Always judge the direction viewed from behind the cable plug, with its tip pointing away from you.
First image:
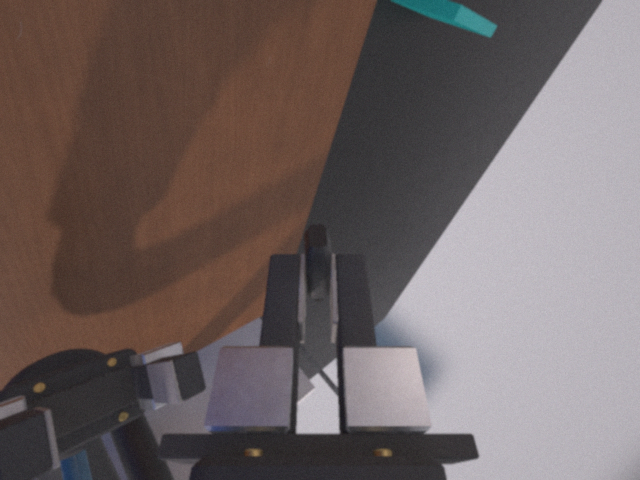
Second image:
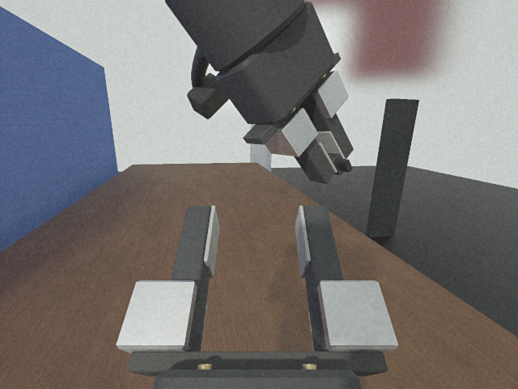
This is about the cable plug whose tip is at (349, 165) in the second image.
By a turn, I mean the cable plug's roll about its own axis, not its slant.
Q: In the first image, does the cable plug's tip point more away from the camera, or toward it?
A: Away
